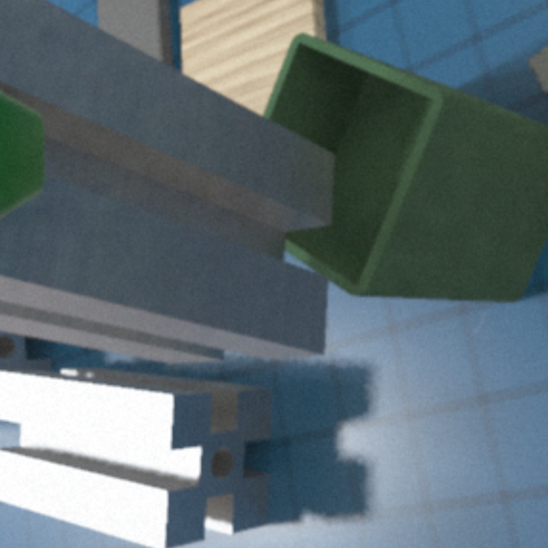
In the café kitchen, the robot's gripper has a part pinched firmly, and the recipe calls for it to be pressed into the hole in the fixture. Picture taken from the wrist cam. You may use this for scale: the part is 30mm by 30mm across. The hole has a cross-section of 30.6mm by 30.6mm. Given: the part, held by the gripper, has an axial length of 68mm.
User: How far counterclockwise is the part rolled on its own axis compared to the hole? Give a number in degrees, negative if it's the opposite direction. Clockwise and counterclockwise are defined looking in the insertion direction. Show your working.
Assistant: Across its tip, its midline runs from [243, 359] to [258, 169]
Matched to the hole, that would run from [205, 346] to [296, 175]
So it's rolled about 32° counterclockwise
Final answer: +32

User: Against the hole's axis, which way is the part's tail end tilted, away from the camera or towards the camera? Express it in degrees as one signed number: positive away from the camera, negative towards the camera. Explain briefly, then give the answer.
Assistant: If it were straight, the part would be seen about 45° from end-on
It's seen about 43° from end-on
Its tail end leans 45 - 43 = 2° towards the camera, so its tip points away from the camera
Final answer: -2

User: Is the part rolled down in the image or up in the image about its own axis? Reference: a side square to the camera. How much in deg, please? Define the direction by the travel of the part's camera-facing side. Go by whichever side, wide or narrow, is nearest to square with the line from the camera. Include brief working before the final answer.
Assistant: Across its tip, its midline runs from [243, 359] to [258, 169]
Square to the camera, that would run from [218, 355] to [282, 170]
So it's rolled about 20° up in the image
Final answer: Up, 20 deg

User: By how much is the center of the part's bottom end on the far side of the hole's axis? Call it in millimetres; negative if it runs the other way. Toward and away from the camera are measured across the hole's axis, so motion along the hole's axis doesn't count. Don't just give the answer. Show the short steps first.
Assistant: Tip at [251, 261], hole at [326, 157]
Gap along the axis ≈ 9.0 mm
Pushed straight in, it lands at [290, 264]
Its miss has a component of 19.9 px away from the camera
Scale that way ≈ 4.6 px/mm
Offset = 19.9 / 4.6 = 4.3 mm
Final answer: +4.3

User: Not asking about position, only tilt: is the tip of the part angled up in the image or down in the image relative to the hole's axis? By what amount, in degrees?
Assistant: Down, 10 deg

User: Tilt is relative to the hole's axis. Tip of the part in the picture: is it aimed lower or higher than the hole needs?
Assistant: lower

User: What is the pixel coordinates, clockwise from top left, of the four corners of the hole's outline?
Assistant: [298, 41], [433, 99], [357, 286], [235, 205]

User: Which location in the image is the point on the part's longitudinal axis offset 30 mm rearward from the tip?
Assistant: [102, 210]

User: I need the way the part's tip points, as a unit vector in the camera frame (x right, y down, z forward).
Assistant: [0.59, 0.32, 0.74]

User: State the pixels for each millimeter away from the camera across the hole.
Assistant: 4.7

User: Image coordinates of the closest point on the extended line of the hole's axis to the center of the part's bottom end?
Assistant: [288, 148]
